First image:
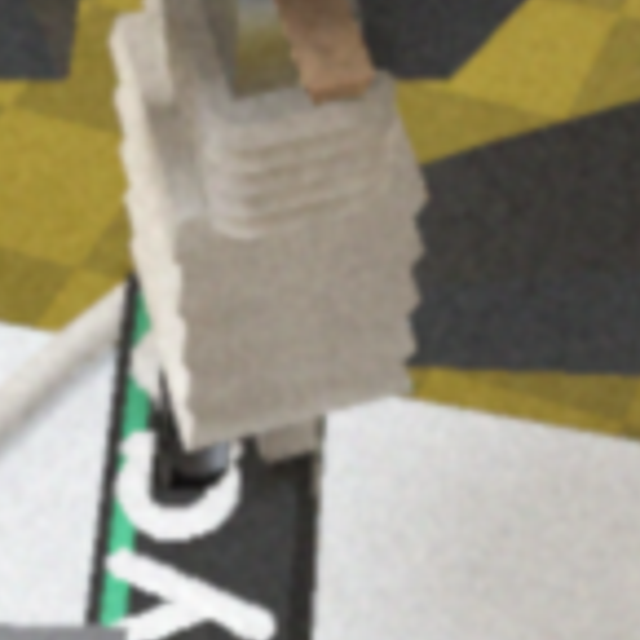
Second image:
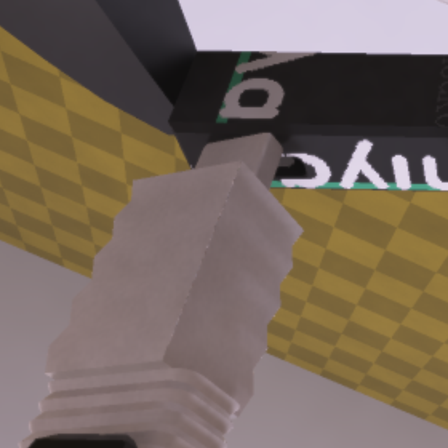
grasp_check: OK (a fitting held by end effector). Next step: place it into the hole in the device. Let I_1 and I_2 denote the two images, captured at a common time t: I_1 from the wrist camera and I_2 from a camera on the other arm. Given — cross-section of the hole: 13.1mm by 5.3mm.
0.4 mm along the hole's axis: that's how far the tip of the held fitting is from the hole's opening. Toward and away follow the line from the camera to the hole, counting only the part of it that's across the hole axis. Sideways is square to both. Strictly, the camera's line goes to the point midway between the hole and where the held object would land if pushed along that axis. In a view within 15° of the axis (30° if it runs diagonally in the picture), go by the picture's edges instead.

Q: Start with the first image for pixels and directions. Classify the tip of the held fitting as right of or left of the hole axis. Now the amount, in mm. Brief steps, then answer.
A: Tip at (270, 391), hole at (195, 408)
Gap along the axis ≈ 0.4 mm
Pushed straight in, it lands at (270, 393)
Its miss has a component of 76.5 px right
Scale that way ≈ 13.04 px/mm
Offset = 76.5 / 13.04 = 5.9 mm
=> Right, 5.9 mm

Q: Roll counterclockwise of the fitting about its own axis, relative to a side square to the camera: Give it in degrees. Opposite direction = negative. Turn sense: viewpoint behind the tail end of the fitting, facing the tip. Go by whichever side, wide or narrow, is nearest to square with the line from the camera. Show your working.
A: Across its tip, its midline runs from (244, 398) to (295, 385)
Square to the camera, that would run from (244, 392) to (296, 390)
So it's rolled about 14° counterclockwise
=> 14

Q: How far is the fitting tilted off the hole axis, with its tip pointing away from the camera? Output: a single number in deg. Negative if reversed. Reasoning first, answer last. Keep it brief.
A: If it were straight, the fitting would be seen about 27° from end-on
It's seen about 29° from end-on
Its tail end leans 29 - 27 = 2° away from the camera, so its tip points toward the camera
=> -2

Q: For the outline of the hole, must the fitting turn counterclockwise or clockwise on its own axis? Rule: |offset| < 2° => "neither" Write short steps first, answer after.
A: Across its tip, its midline runs from (244, 398) to (295, 385)
Matched to the hole, that would run from (244, 390) to (296, 392)
So it's rolled about 19° counterclockwise
=> Clockwise

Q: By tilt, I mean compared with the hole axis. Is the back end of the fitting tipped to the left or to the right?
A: right

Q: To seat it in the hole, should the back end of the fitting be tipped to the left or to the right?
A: left

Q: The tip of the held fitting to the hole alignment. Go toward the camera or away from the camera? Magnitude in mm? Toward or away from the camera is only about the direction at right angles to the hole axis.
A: Toward, 0.3 mm

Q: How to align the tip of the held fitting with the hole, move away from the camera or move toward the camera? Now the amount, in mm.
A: Toward, 0.3 mm
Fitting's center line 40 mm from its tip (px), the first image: (264, 81)
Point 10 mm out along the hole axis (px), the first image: (185, 347)
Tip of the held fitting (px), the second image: (244, 146)
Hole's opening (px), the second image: (262, 167)
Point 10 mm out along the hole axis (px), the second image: (246, 220)
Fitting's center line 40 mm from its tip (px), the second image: (141, 402)
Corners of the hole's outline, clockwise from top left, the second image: (217, 156), (300, 157), (307, 178), (226, 176)
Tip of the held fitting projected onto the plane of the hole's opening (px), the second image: (245, 144)
